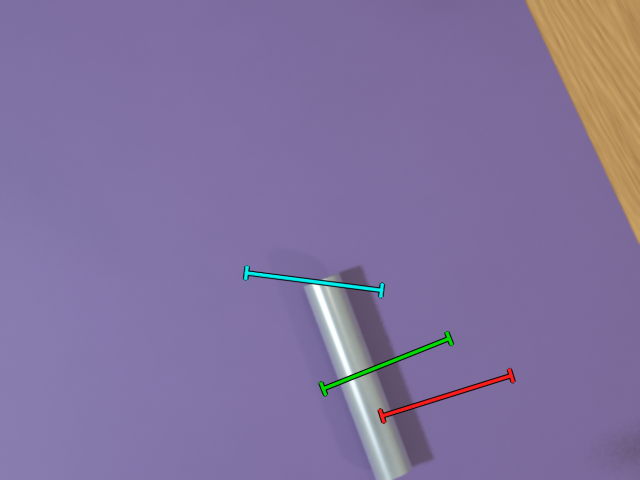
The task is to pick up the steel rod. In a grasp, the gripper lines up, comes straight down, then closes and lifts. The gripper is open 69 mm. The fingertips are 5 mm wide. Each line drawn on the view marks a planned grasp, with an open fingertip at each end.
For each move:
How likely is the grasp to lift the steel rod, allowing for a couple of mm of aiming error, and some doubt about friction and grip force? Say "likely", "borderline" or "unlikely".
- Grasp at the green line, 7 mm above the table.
likely
